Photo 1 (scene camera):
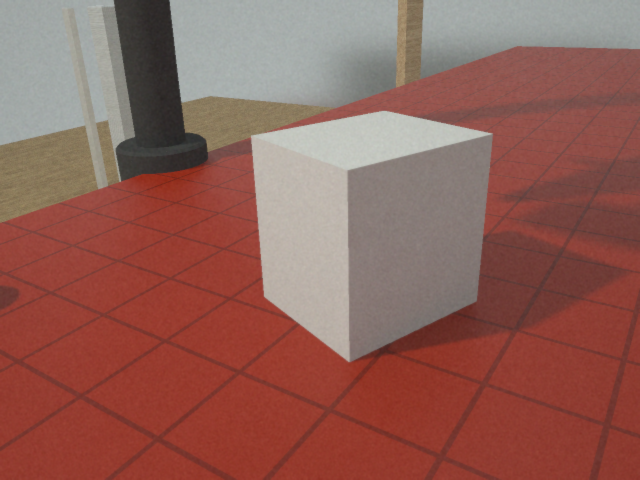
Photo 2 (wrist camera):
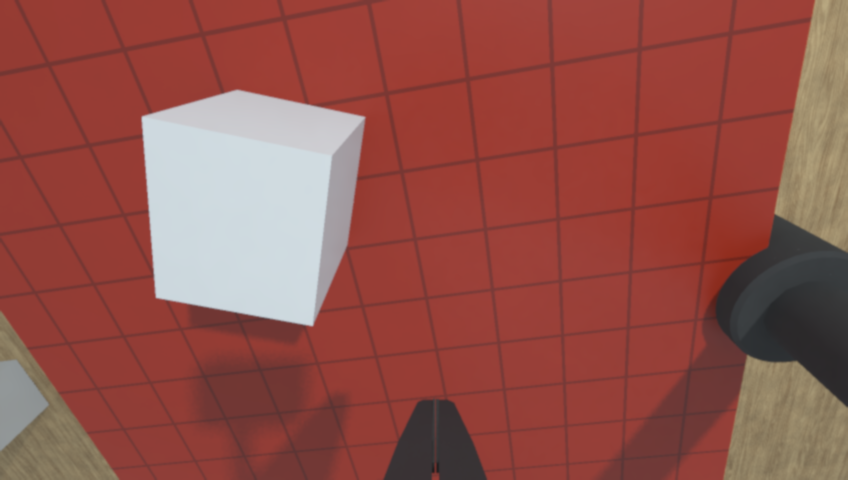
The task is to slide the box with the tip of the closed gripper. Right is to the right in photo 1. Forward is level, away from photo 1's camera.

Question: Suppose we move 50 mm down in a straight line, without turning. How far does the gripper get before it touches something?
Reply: All the way
